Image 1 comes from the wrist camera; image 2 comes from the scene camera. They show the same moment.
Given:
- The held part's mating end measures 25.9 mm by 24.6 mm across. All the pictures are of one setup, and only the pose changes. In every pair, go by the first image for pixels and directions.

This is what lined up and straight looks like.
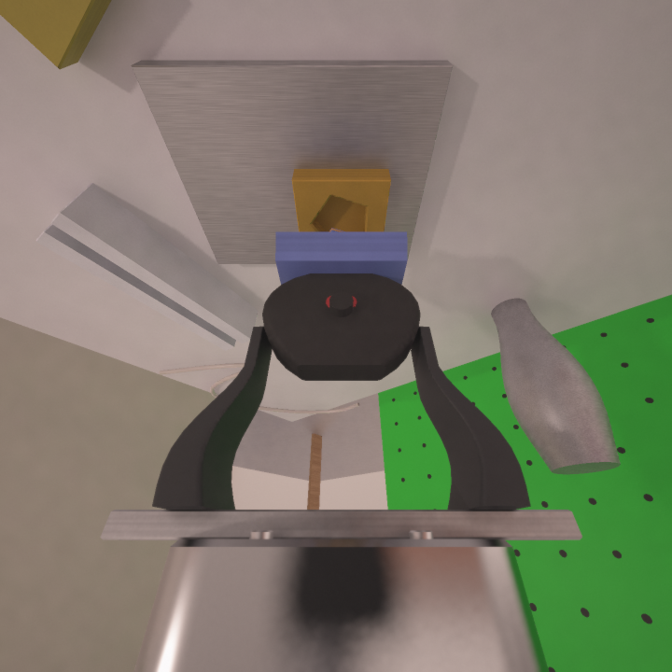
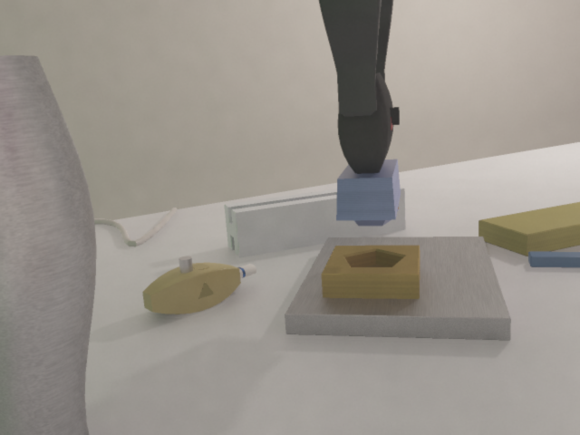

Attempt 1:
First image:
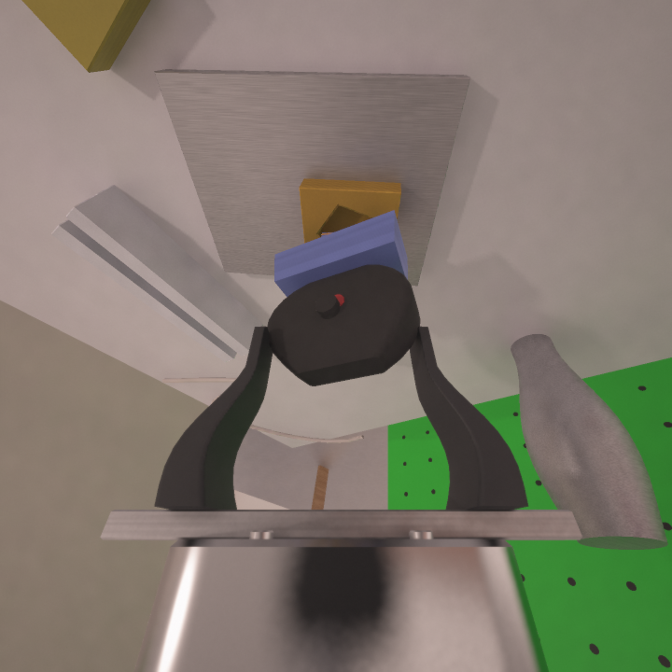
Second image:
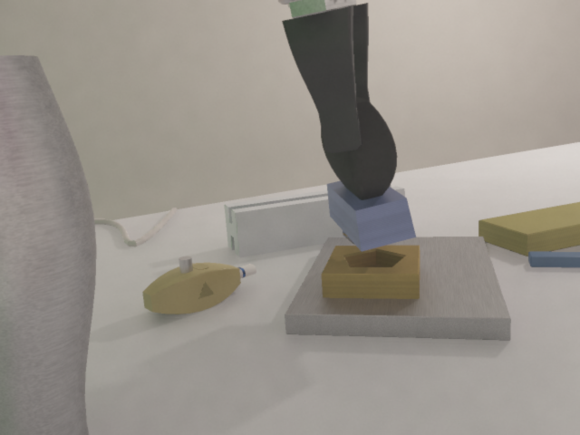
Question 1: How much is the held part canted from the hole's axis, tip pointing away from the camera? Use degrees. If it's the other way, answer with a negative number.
-5.0
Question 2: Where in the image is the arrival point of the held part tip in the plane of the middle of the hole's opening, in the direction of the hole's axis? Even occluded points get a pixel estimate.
(343, 237)
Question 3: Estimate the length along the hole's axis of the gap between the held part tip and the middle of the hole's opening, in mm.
8.3 mm
